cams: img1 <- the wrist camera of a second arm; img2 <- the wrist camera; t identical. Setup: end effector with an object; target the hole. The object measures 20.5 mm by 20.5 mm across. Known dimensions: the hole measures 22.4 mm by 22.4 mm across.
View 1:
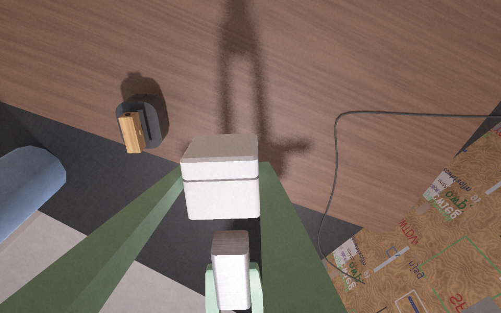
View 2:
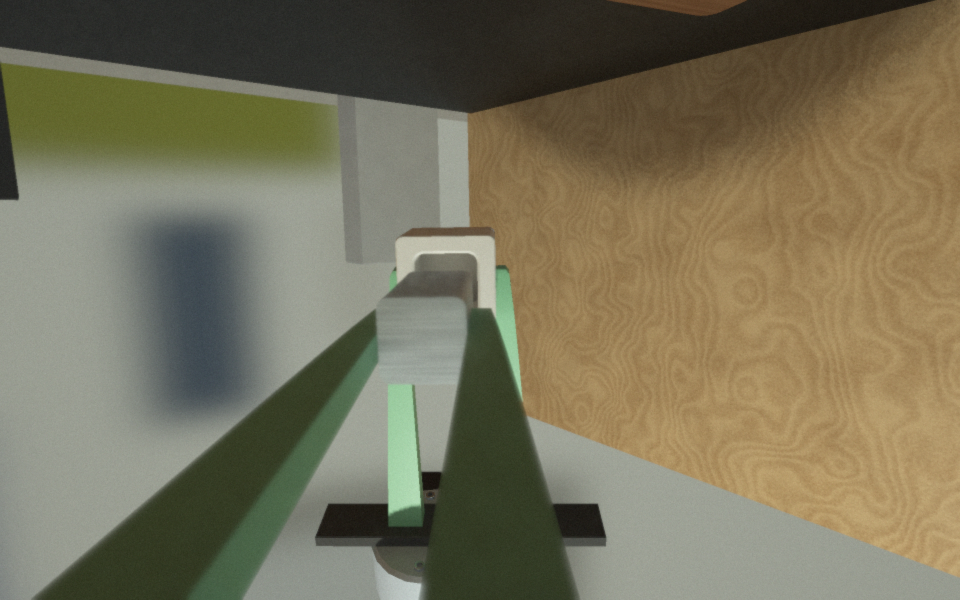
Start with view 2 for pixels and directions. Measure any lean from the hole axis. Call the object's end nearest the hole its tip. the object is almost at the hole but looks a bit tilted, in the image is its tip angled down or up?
its tip is angled down.
